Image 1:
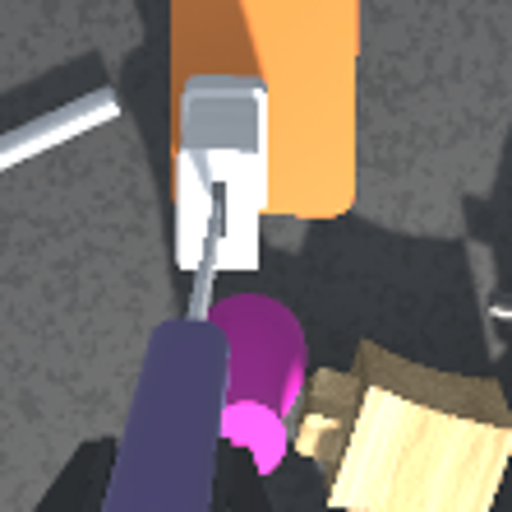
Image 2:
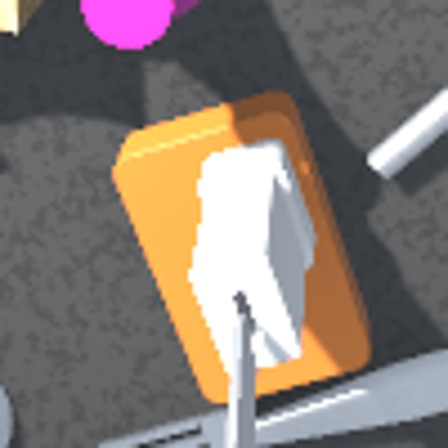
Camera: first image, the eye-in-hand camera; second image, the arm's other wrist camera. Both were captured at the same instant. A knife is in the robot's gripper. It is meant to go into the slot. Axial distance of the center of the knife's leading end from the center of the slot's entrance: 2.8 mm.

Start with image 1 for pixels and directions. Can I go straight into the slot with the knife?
No. Turn the knife 4.0° counterclockwise, as seen from its tail end. Then guide it straight in.
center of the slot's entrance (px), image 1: (218, 210)
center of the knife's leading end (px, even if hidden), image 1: (217, 214)
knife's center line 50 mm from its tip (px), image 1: (197, 314)
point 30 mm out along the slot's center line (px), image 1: (212, 268)
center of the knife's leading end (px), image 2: (246, 324)
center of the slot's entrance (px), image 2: (246, 317)
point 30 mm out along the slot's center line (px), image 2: (237, 403)
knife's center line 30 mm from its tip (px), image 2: (242, 414)
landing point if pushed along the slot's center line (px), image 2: (247, 317)
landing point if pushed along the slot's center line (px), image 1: (217, 210)
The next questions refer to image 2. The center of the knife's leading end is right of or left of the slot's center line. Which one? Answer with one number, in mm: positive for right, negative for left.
0
